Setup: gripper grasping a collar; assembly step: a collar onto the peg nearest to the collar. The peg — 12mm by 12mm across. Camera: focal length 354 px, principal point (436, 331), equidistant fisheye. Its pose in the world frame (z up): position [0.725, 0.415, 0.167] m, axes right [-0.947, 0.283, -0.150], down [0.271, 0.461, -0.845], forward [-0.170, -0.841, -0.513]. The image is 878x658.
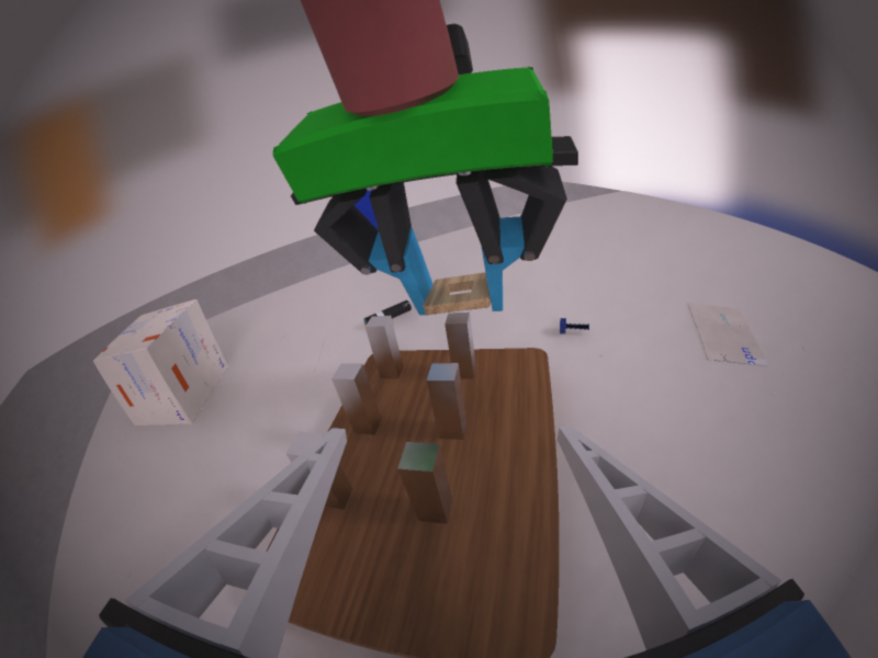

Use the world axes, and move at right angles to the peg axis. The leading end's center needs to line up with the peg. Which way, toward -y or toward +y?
+y
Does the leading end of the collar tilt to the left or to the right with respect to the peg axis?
right
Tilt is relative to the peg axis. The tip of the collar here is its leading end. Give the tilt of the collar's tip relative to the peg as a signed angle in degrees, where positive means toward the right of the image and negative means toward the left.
+5°
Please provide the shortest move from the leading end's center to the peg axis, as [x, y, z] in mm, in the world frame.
[4.2, 1.8, 0.0]
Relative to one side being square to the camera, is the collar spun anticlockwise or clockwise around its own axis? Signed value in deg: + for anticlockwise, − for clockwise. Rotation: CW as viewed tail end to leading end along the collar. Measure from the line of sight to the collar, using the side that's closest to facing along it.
-13
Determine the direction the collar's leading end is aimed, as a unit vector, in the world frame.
[-0.08, 0.04, -1.00]
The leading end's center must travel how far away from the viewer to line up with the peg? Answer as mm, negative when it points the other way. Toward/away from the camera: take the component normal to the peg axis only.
-2.9
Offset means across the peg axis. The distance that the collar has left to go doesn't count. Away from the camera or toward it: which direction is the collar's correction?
Toward the camera.
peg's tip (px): (457, 318)
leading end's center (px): (461, 296)
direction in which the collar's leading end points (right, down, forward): [0.24, 0.84, 0.49]
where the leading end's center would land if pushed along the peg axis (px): (463, 314)
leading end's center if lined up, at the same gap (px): (454, 299)
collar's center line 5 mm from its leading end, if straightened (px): (460, 288)
